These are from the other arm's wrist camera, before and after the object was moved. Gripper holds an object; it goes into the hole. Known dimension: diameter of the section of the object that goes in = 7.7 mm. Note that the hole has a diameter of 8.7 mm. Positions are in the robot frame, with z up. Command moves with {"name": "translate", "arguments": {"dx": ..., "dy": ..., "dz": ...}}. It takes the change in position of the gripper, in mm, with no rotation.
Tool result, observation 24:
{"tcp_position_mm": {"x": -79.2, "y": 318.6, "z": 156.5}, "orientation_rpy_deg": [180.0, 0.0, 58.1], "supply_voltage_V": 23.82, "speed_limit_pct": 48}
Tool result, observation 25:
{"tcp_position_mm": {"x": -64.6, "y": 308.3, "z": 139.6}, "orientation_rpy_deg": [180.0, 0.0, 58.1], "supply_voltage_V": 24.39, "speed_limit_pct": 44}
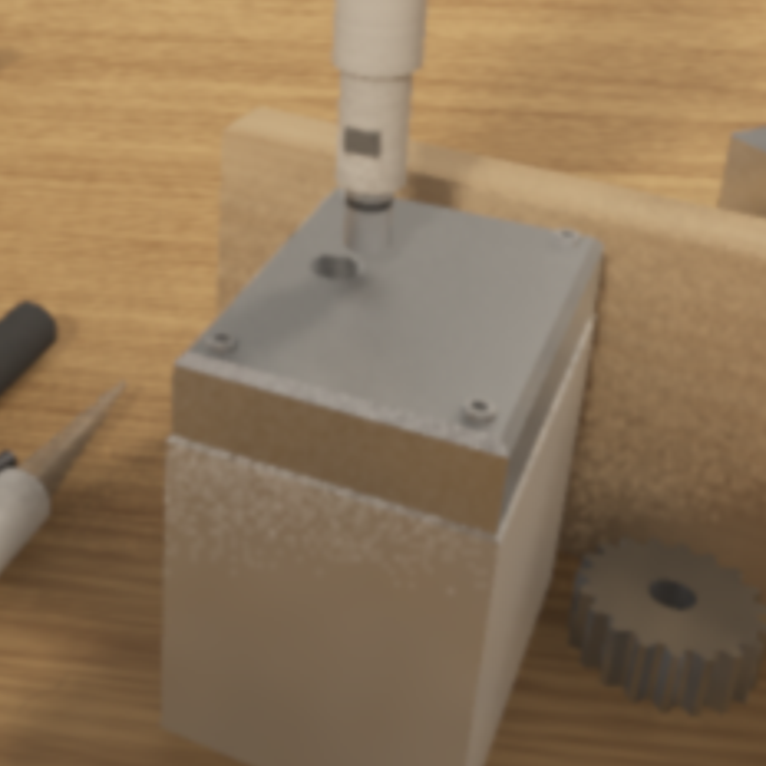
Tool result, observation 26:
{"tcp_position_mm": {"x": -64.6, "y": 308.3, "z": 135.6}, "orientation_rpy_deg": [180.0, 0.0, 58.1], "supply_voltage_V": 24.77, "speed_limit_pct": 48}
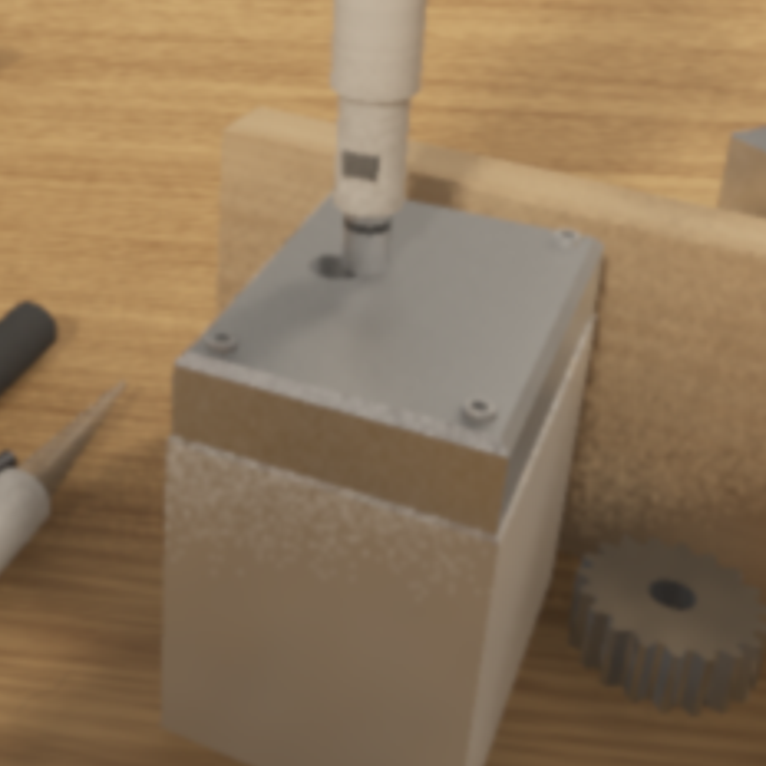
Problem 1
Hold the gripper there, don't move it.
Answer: {"name": "translate", "arguments": {"dx": 0.0, "dy": 0.0, "dz": 0.0}}
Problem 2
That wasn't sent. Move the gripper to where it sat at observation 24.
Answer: {"name": "translate", "arguments": {"dx": -14.6, "dy": 10.3, "dz": 20.9}}
